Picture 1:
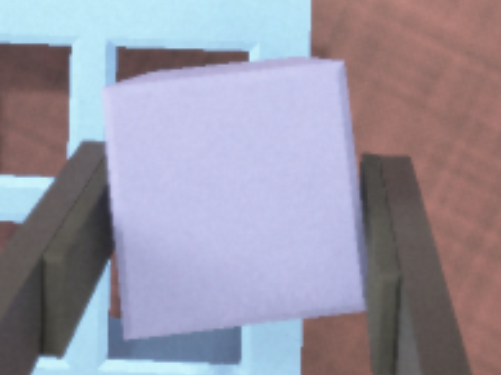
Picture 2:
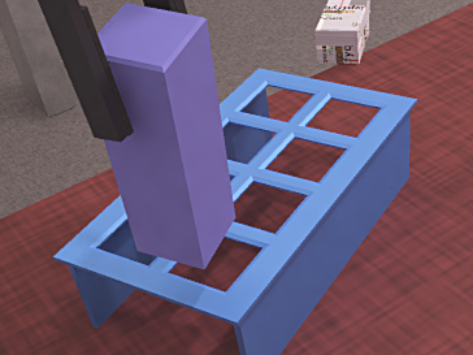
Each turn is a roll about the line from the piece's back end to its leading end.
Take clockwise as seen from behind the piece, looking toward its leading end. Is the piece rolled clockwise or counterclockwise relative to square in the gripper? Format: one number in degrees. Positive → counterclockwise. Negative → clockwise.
9

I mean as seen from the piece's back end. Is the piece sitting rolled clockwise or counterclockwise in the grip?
Counterclockwise

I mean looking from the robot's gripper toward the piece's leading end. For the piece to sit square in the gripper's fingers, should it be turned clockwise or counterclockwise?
Clockwise

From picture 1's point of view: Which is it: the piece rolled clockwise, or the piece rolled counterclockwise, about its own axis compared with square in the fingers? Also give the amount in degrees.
Counterclockwise, 9°
